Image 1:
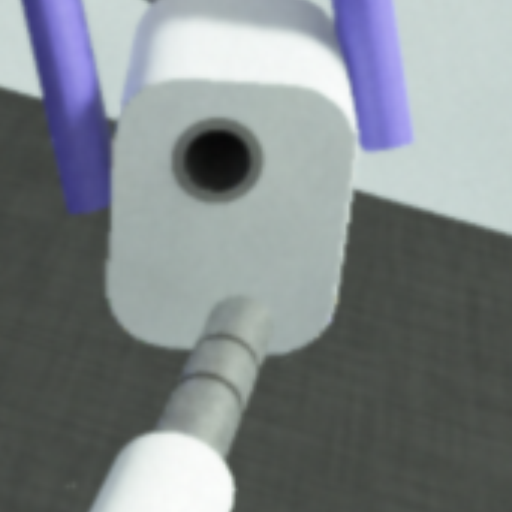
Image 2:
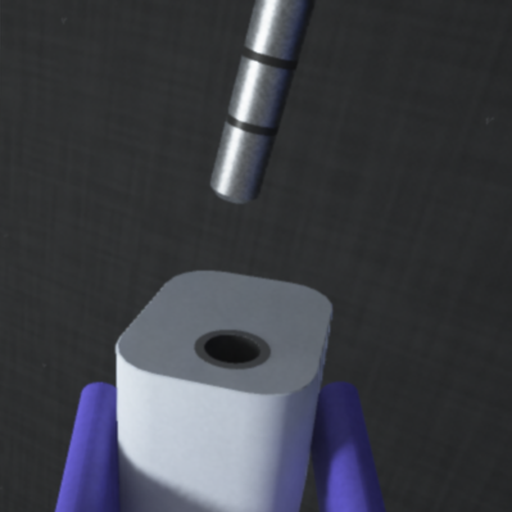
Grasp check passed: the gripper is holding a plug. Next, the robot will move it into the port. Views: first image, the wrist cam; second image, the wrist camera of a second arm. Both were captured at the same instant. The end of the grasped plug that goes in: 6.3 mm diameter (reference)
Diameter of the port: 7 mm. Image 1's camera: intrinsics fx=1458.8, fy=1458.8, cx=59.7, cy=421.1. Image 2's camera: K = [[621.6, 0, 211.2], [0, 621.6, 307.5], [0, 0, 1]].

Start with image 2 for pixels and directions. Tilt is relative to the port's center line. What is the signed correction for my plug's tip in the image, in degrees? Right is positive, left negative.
11°
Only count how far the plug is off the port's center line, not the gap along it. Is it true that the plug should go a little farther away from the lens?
No
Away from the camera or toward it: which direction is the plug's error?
Away from the camera.
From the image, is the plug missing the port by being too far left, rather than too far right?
Yes
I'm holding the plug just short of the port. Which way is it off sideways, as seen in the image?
Left.
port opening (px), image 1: [217, 161]
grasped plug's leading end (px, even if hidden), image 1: [242, 321]
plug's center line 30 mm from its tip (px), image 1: [172, 485]
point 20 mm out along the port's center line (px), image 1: [214, 244]
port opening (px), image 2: [232, 348]
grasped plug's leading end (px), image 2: [232, 196]
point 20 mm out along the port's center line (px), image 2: [245, 191]
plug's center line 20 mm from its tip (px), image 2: [278, 28]
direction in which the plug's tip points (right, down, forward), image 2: [-0.23, 0.84, 0.50]
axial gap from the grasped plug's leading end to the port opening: 16.2 mm
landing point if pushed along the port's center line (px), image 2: [224, 310]
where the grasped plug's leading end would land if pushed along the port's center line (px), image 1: [242, 249]
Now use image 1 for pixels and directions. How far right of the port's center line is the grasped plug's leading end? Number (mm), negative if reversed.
+2.8
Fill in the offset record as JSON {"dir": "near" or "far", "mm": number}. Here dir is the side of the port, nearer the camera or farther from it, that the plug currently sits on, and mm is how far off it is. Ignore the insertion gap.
{"dir": "far", "mm": 10.0}
